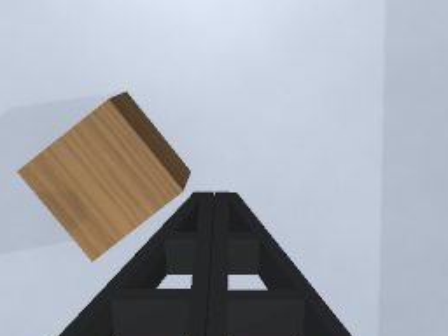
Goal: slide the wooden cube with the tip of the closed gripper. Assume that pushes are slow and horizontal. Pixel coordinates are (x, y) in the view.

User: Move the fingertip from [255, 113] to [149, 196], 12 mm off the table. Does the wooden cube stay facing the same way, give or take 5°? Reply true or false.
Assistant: false
